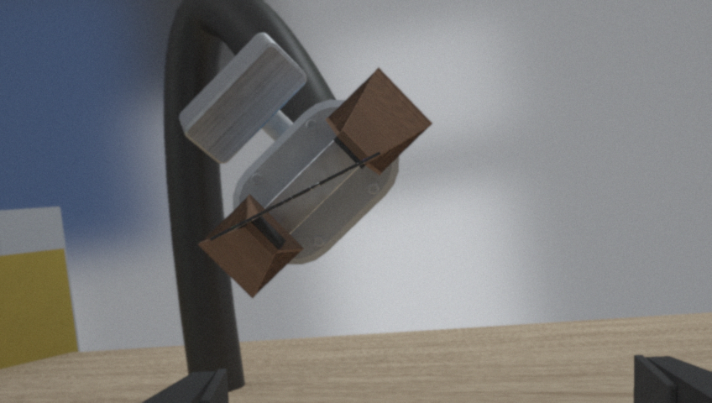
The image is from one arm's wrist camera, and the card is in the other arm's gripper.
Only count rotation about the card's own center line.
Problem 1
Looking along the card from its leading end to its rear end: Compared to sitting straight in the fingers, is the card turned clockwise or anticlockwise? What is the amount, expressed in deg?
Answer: 17.2° clockwise

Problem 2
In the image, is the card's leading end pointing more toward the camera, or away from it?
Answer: toward
